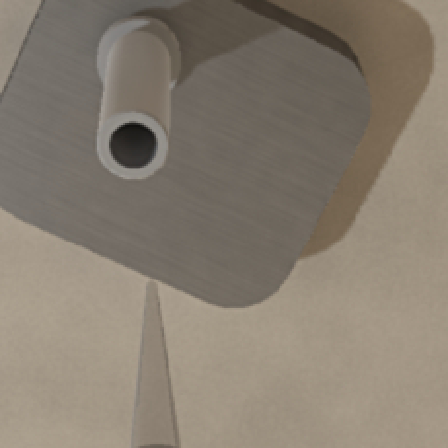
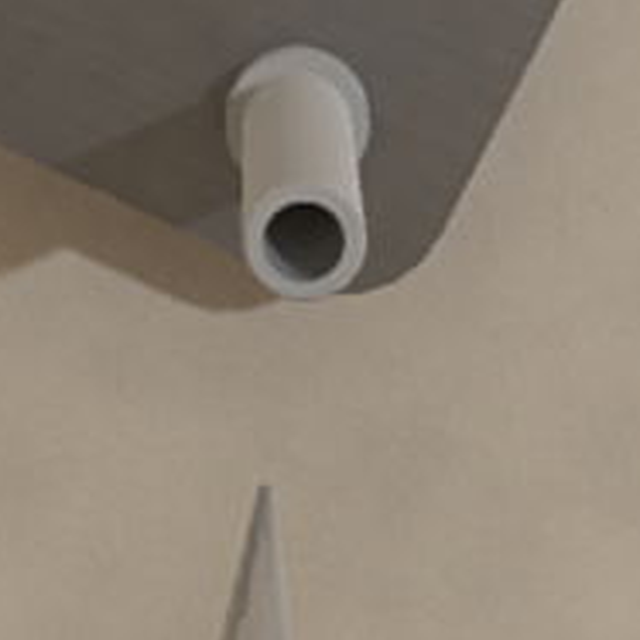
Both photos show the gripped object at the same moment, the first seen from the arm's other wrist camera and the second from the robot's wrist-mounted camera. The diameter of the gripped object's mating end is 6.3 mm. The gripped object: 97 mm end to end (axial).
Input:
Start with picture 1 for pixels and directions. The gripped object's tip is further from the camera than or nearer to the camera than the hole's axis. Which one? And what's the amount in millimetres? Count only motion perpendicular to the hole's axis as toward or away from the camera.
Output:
2 mm nearer
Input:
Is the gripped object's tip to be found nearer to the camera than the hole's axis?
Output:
yes
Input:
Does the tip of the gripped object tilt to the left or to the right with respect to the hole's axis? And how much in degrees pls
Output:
1° left
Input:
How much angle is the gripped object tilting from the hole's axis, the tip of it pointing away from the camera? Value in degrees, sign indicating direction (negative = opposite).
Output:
-2
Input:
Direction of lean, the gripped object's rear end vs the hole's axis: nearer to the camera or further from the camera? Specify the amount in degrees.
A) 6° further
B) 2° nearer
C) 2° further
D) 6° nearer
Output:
C
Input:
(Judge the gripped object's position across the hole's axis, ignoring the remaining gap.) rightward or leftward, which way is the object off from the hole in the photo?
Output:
rightward
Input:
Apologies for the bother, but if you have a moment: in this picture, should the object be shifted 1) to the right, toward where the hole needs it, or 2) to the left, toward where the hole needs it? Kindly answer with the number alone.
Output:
2
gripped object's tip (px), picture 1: x=151, y=285
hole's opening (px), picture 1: x=133, y=145
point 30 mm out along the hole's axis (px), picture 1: x=129, y=206
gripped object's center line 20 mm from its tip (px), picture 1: x=153, y=353
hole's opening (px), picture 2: x=303, y=241
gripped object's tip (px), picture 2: x=265, y=492
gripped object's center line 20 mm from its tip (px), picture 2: x=260, y=575
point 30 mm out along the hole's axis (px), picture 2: x=308, y=328
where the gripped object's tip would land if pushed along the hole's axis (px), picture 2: x=263, y=264
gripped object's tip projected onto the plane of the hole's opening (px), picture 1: x=156, y=132
